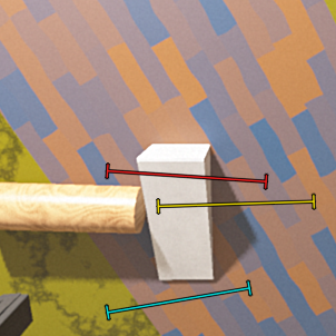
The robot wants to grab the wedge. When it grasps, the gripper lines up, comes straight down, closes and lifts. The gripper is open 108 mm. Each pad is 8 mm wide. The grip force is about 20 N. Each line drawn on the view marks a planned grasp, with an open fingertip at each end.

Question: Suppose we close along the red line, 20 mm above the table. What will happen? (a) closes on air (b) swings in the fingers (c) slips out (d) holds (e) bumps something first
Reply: d
